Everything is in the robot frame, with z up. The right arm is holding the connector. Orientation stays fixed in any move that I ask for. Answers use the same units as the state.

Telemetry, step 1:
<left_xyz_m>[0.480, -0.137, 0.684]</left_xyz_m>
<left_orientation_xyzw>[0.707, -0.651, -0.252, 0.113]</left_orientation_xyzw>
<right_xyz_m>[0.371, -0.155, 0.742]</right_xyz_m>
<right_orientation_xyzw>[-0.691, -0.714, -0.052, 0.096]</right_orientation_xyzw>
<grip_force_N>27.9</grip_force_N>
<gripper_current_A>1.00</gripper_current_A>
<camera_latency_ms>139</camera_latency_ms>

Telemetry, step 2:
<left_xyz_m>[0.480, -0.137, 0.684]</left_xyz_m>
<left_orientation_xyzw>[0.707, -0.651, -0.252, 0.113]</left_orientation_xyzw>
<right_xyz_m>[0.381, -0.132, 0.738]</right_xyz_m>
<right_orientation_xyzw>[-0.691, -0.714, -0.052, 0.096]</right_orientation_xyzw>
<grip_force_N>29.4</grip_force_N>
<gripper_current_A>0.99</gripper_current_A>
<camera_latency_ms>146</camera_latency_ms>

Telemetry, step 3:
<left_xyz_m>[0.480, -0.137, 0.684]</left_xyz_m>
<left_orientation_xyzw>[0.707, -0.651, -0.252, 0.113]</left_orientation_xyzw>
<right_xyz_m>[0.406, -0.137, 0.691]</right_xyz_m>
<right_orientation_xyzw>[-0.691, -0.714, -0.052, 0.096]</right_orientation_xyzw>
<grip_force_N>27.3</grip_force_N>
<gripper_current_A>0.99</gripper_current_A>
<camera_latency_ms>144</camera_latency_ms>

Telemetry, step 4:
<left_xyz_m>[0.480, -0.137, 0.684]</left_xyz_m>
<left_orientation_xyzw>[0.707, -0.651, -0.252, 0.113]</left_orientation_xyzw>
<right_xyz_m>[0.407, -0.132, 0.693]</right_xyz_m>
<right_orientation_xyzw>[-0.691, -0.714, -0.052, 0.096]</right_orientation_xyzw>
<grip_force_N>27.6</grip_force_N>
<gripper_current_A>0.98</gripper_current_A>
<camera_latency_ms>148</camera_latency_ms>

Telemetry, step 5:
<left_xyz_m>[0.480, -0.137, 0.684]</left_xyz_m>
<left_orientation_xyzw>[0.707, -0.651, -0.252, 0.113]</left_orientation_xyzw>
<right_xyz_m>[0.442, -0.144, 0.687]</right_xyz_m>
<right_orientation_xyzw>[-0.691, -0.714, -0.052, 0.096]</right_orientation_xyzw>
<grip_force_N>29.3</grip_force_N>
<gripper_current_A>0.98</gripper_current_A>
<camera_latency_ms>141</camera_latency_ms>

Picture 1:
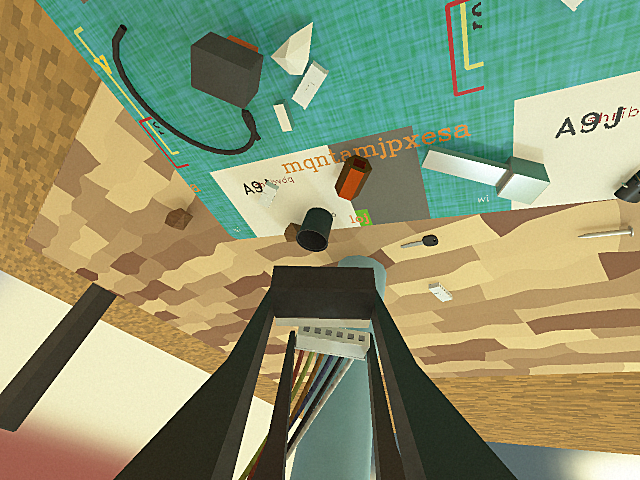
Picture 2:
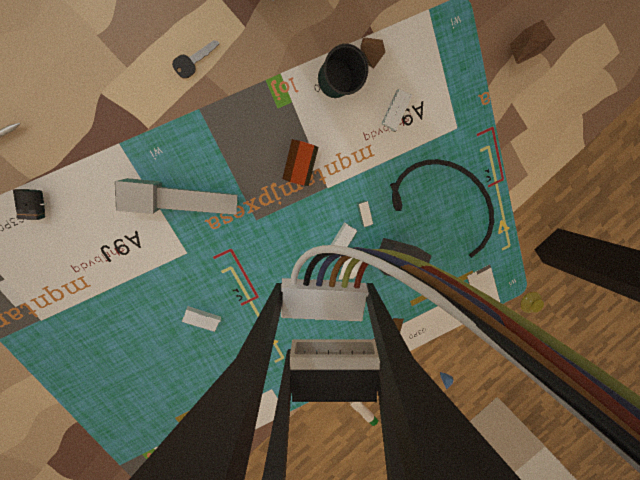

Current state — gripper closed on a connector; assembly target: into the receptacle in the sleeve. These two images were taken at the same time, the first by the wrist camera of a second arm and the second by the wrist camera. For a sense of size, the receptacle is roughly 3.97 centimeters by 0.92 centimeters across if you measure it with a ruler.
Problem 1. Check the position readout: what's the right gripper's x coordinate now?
0.442 m

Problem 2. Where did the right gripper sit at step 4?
[0.407, -0.132, 0.693]
